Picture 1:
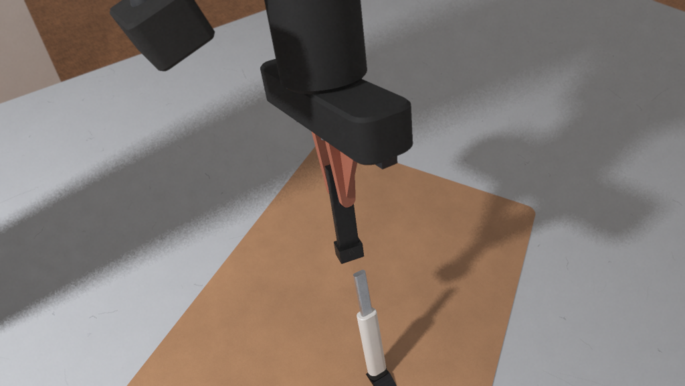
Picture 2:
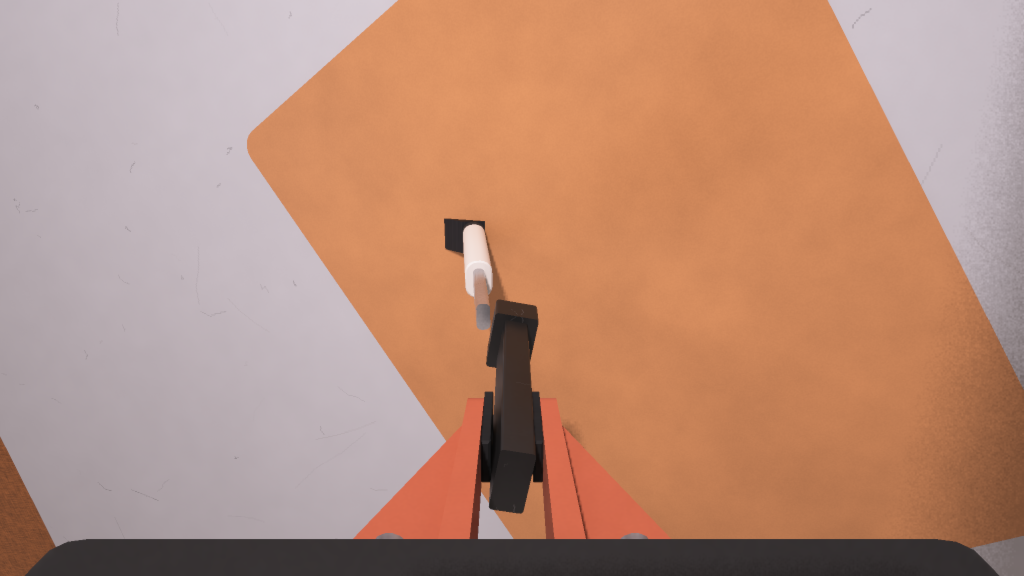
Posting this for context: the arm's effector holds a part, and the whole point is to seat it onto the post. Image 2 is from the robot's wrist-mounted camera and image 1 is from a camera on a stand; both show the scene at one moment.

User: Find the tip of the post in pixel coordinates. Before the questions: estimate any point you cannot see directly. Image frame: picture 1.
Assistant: x=359, y=273

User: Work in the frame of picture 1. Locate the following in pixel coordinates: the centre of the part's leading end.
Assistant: x=349, y=255

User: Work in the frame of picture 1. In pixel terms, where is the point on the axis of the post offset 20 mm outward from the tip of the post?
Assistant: x=355, y=250

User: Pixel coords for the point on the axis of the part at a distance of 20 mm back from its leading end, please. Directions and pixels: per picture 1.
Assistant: x=346, y=233

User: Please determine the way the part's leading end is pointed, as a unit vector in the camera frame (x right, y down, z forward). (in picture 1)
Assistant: [0.12, 0.84, 0.53]

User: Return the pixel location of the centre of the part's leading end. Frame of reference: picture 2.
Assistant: x=512, y=327

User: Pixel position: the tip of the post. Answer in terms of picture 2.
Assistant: x=483, y=316

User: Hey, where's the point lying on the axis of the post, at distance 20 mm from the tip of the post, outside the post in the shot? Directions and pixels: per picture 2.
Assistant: x=486, y=342

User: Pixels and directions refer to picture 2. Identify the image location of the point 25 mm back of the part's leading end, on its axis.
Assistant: x=512, y=364

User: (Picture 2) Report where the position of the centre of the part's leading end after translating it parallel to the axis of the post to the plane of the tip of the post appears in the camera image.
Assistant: x=508, y=313

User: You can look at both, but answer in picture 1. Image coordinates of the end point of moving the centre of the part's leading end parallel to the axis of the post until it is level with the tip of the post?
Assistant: x=352, y=268

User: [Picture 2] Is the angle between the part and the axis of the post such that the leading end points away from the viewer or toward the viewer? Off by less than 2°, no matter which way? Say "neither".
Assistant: neither

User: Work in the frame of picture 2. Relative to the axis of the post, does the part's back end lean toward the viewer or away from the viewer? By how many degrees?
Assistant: 1° toward

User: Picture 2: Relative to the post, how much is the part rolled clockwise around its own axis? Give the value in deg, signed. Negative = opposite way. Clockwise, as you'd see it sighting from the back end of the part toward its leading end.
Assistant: 10

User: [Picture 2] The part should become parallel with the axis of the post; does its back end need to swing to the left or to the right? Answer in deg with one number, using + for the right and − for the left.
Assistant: 5

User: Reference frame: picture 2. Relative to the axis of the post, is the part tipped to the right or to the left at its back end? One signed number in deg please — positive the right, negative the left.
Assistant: -5

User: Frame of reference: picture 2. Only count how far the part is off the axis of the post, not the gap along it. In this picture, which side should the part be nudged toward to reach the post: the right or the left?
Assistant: It should be nudged toward the left.

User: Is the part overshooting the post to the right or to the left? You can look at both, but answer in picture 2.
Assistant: right

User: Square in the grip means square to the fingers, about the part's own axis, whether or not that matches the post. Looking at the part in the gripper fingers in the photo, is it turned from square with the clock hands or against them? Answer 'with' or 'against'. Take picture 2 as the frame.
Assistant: with

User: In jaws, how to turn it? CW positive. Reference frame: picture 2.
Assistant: -10°

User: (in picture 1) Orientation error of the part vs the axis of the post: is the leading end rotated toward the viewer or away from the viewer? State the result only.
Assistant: away

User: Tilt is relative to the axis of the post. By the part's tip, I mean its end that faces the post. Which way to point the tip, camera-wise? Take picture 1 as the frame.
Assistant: Toward the camera.

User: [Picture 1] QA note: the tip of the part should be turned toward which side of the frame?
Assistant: Right

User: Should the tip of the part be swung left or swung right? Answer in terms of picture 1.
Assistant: It should be swung right.
